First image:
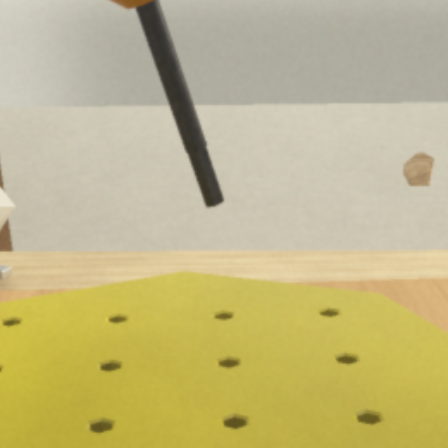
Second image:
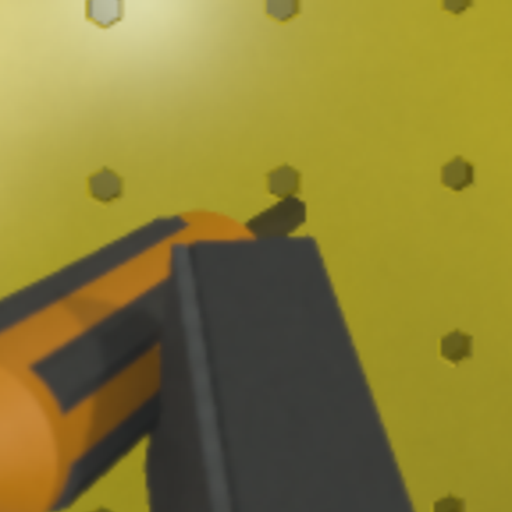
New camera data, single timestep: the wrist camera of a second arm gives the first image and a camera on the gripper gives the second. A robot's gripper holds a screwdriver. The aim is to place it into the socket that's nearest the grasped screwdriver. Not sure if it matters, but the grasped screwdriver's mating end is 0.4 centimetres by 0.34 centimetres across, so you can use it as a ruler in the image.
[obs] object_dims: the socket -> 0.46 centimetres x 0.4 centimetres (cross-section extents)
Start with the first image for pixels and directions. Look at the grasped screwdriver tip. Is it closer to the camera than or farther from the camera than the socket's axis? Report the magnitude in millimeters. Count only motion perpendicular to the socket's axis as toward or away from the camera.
0.9 mm farther
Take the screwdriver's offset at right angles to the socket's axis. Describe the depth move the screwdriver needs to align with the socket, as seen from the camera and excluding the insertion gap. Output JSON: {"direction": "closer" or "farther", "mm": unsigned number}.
{"direction": "closer", "mm": 0.9}
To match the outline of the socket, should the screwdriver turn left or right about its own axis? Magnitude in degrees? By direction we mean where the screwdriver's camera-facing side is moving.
Hard to tell from this view: somewhere between 13.0° left and 16.0° right. I'd look again from closer, or from another side.
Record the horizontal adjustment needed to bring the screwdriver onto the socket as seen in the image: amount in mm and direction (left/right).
2.1 mm right
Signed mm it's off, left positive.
2.1 mm
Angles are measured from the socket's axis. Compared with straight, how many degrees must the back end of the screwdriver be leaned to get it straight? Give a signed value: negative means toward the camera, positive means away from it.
+1.6°
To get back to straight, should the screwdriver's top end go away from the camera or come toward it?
Away
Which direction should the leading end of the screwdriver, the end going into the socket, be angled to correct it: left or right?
left
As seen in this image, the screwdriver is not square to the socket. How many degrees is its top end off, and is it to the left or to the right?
18.0 degrees, to the left
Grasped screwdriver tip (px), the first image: (215, 203)
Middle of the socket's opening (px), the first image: (228, 361)
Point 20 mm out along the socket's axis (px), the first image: (227, 263)
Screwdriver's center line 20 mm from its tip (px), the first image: (176, 90)
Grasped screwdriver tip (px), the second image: (291, 211)
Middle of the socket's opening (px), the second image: (283, 183)
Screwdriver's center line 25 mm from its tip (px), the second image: (235, 254)
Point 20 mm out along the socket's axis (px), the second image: (299, 205)
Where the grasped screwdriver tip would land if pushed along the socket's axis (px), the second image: (267, 177)
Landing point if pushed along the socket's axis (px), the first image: (217, 360)
